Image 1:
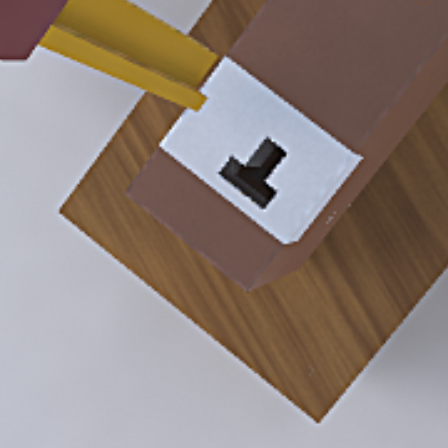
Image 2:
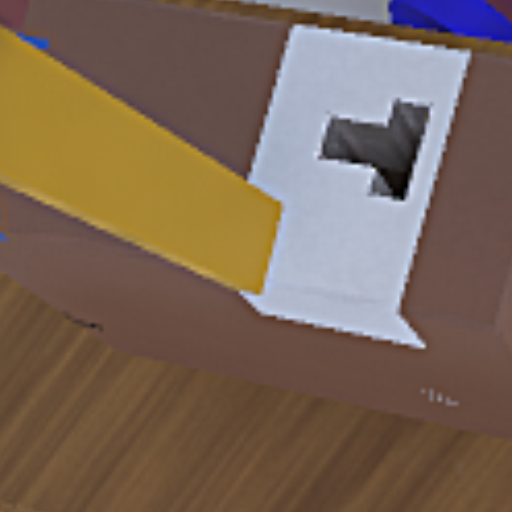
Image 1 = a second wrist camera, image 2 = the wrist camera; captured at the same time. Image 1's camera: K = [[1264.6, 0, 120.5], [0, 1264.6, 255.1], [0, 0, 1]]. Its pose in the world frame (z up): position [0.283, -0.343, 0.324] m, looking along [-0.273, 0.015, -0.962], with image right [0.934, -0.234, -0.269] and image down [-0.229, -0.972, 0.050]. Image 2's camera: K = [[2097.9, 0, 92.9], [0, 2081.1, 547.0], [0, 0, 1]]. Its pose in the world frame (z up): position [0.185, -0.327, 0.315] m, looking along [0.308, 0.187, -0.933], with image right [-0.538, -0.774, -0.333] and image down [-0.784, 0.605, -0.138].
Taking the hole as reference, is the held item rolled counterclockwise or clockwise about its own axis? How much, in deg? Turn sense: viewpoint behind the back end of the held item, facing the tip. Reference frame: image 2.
0°
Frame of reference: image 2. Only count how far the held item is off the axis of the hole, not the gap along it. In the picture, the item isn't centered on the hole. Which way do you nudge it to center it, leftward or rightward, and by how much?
Rightward, 9 mm
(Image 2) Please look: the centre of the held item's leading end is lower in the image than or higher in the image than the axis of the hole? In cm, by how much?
1.1 cm lower
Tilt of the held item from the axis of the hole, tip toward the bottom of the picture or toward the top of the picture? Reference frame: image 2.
Up
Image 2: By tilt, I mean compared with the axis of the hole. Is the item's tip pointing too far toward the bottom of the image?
No
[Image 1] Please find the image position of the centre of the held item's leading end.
[194, 73]
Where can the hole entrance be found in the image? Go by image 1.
[258, 168]
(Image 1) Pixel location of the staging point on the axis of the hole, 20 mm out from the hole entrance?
[232, 165]
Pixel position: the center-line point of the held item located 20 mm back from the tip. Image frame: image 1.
[144, 47]
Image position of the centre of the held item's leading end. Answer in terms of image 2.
[230, 242]
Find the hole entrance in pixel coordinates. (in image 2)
[370, 144]
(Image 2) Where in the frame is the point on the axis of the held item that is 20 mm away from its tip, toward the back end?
[148, 198]
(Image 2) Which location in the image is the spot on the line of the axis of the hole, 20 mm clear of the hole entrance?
[315, 61]
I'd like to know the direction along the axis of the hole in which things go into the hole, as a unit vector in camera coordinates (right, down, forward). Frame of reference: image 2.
[0.33, 0.14, 0.93]
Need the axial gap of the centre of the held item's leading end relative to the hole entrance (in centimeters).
1.1
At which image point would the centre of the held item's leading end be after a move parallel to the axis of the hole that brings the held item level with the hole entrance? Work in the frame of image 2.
[266, 277]
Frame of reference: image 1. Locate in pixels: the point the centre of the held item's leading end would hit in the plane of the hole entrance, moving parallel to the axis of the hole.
[211, 80]
